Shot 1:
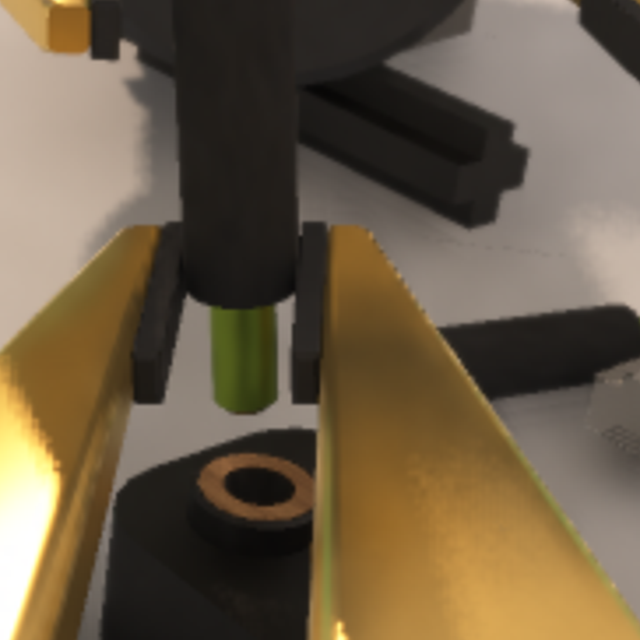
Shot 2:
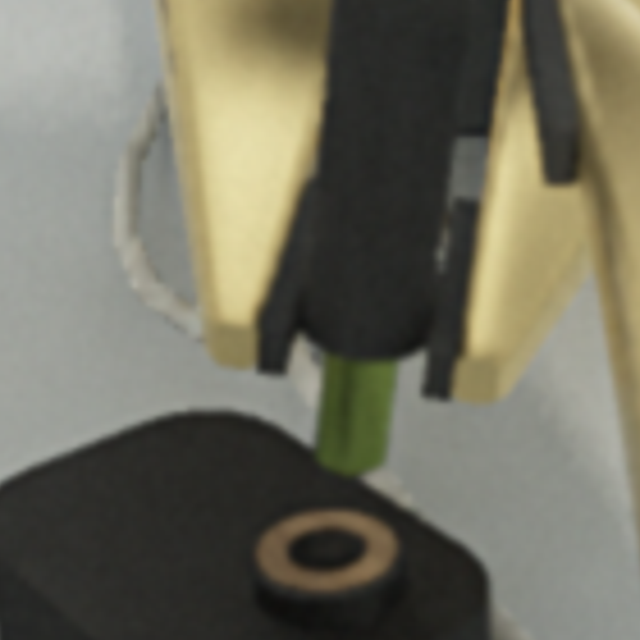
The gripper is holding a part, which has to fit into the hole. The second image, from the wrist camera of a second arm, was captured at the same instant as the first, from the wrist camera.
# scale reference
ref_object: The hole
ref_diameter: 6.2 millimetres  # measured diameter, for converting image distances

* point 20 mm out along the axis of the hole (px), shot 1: (290, 275)
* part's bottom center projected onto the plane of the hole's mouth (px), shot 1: (234, 483)
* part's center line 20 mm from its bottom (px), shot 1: (238, 180)
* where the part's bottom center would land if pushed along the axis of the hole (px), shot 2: (355, 550)
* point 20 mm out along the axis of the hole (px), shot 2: (310, 312)
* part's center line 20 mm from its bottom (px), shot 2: (378, 214)
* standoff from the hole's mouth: 8 mm
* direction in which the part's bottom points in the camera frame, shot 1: [0.00, 0.91, 0.42]
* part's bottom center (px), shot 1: (245, 404)
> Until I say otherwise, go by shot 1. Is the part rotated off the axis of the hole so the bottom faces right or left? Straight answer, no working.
right
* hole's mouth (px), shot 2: (327, 549)
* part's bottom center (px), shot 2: (349, 461)
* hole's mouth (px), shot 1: (259, 486)
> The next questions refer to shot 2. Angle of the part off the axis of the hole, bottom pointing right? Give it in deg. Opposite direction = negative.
-9
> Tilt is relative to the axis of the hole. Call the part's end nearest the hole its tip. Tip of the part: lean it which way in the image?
Right
